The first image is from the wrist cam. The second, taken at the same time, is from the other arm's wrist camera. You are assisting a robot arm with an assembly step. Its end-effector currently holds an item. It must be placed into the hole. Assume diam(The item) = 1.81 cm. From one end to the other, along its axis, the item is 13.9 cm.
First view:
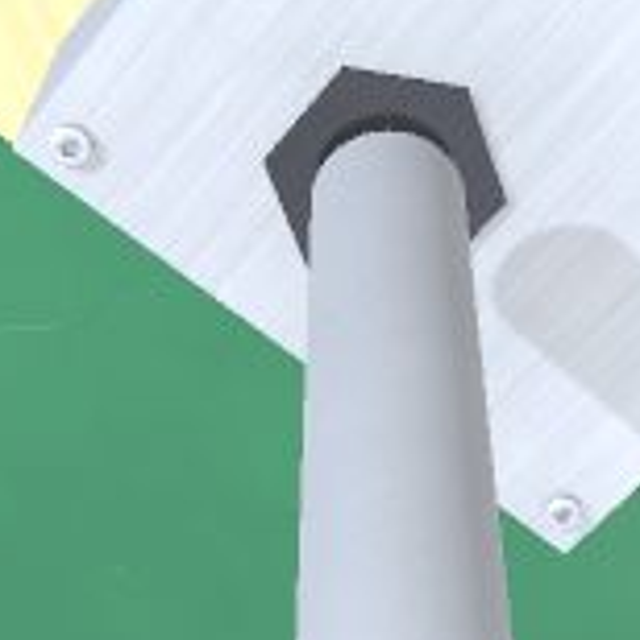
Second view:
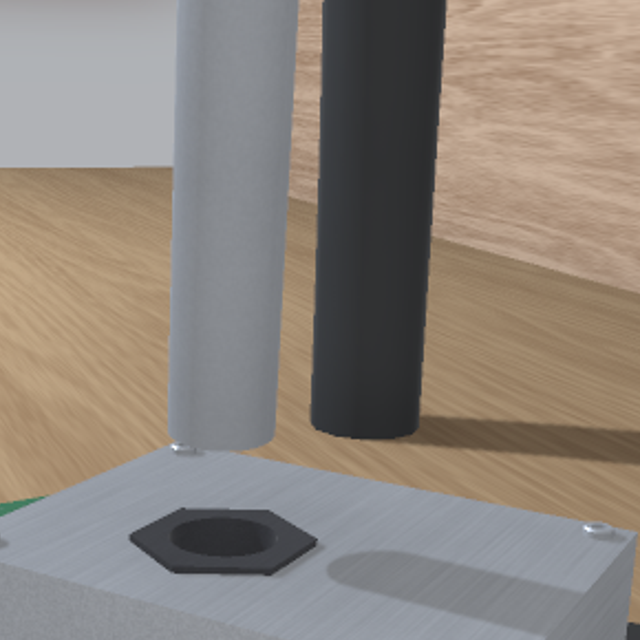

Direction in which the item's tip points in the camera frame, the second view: [-0.04, 0.93, 0.36]
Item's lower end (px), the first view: [388, 201]
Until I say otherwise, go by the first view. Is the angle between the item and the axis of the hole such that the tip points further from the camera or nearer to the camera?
Nearer
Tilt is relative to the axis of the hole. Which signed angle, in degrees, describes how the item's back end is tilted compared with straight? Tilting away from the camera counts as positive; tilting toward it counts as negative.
+6°
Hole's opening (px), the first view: [385, 183]
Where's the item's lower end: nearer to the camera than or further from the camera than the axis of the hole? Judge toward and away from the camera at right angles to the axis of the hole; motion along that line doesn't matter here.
Nearer
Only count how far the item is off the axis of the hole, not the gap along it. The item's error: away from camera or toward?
Toward the camera.
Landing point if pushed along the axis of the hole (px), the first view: [385, 149]
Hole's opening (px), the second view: [223, 536]
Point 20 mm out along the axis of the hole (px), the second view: [225, 422]
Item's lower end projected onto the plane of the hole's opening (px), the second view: [219, 527]
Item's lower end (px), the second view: [221, 430]
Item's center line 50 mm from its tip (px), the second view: [232, 129]
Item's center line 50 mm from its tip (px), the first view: [396, 449]
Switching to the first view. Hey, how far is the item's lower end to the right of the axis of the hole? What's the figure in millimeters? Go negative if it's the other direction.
0.2
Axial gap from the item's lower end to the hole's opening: 17.2 mm
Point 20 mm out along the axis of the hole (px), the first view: [388, 246]
